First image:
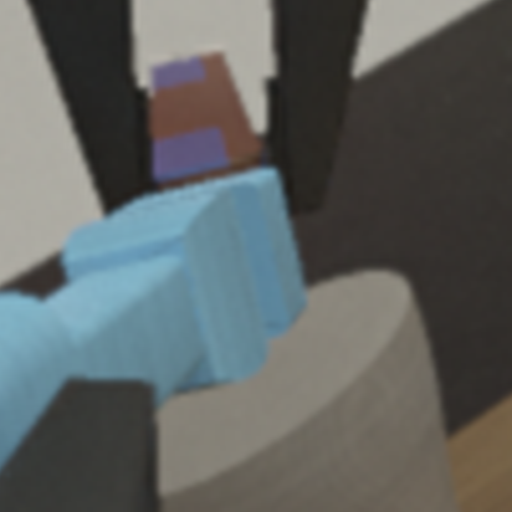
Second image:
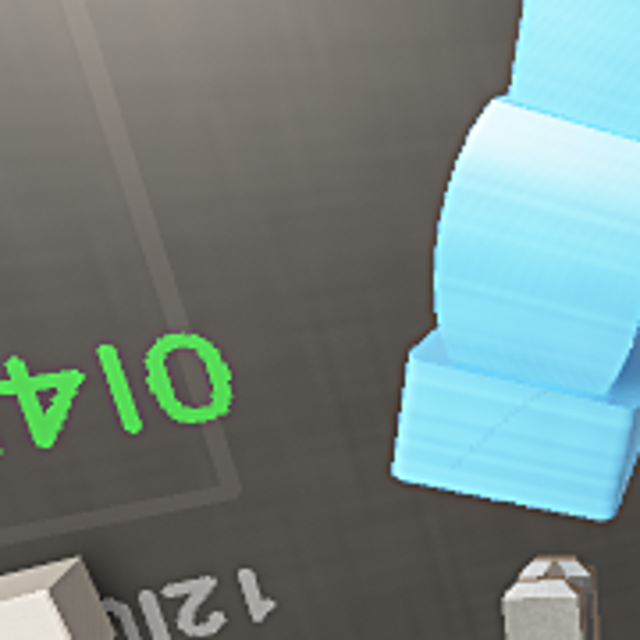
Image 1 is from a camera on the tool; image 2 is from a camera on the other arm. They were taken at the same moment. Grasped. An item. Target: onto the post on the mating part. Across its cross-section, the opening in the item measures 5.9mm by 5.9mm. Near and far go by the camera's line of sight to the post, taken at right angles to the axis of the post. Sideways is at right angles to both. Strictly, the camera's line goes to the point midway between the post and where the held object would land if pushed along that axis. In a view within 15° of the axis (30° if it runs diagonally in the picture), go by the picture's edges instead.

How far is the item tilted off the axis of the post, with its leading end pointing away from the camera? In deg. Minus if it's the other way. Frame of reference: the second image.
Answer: 12

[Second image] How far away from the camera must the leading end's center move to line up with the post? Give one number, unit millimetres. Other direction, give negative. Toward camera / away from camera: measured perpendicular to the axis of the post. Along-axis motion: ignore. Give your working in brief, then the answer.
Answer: The second image: leading end at (530, 456), post at (549, 568)
The first image: leading end at (221, 255), post at (228, 261)
Let g be the gap along the axis, d the offset away from the second image's camera, and s the offset to the right in the second image
s ≈ -0.7 mm
In the second image it looks 8.4 mm out along the axis: 0.92 g + 0.39 d = 8.4
In the first image it looks -0.8 mm out along the axis: 0.27 g + 0.92 d + 0.29 s = -0.8
Solving: g = 10.7 mm, d = -3.8 mm
So: 3.8

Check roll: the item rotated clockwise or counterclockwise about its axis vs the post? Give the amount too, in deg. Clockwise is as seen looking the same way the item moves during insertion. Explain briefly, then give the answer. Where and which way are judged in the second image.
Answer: Across its leading end, its midline runs from (426, 434) to (629, 478)
Matched to the post, that would run from (427, 433) to (629, 479)
So it's rolled about 2° counterclockwise
So: 2° counterclockwise

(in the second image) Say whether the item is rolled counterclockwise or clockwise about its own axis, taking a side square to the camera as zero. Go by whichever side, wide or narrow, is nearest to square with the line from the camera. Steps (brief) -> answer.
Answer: Across its leading end, its midline runs from (426, 434) to (629, 478)
Square to the camera, that would run from (421, 441) to (631, 471)
So it's rolled about 9° clockwise
So: Clockwise

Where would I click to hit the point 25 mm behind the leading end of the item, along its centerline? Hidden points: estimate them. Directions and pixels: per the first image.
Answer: (144, 318)

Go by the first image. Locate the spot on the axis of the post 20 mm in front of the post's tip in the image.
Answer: (239, 319)

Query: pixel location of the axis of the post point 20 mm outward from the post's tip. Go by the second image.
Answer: (528, 326)

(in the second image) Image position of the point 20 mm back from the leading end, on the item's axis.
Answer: (579, 202)

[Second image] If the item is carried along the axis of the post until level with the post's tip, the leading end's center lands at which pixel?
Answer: (541, 588)

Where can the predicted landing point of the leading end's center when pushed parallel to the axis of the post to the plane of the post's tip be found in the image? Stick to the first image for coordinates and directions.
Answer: (216, 228)

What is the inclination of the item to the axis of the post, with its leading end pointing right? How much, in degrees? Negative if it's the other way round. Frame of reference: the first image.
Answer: 16
